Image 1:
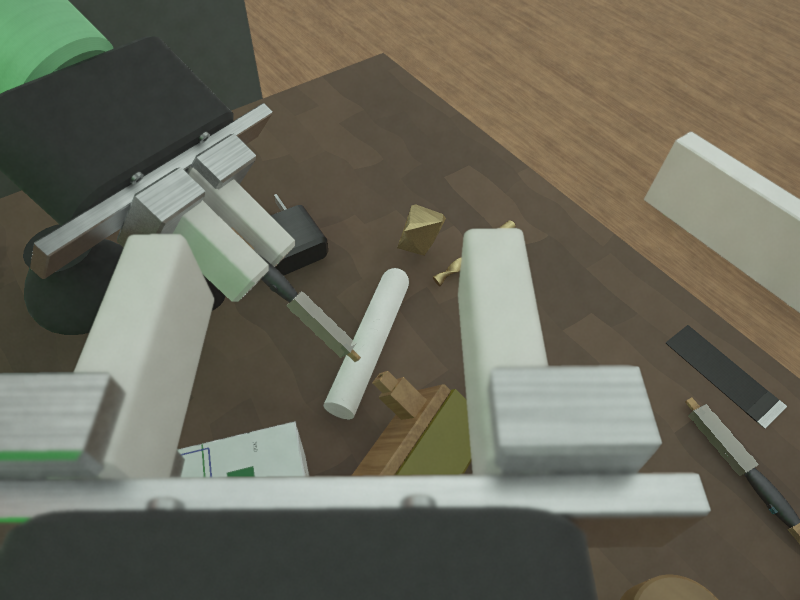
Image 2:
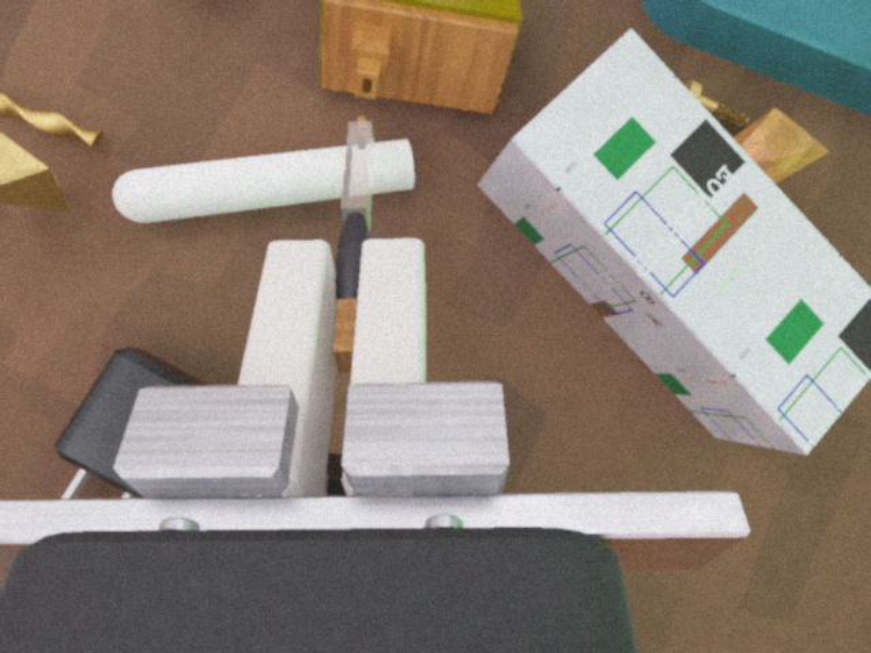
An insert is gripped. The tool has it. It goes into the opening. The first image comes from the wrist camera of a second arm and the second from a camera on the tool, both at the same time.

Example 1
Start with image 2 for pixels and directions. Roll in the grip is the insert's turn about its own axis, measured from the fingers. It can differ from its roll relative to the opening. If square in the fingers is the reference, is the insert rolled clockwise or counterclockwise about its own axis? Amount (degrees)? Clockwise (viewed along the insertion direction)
0°
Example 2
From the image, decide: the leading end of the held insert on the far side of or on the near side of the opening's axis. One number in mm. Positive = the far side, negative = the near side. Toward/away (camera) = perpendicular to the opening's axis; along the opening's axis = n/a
3.7
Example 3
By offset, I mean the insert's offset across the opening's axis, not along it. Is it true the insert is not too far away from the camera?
No
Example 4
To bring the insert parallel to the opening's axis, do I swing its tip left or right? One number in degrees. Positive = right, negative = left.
1
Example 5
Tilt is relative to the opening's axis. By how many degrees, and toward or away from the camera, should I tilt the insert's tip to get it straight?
2 degrees, toward the camera.
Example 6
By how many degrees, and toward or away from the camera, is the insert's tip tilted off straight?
2 degrees, away from the camera.
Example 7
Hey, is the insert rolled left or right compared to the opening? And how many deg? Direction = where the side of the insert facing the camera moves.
11° left
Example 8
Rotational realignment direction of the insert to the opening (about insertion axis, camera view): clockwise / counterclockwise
clockwise
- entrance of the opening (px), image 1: [379, 376]
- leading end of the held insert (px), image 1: [358, 359]
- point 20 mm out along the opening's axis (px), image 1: [345, 343]
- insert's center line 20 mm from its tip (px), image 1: [323, 327]
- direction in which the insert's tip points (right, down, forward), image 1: [0.69, 0.70, 0.21]
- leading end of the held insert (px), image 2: [362, 122]
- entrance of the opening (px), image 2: [366, 86]
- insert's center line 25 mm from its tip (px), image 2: [358, 185]
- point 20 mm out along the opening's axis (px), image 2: [362, 132]
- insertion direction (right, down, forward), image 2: [0.00, -0.80, 0.60]
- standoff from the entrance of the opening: 10.8 mm
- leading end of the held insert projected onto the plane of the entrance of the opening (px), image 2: [365, 98]
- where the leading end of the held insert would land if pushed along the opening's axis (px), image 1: [376, 377]
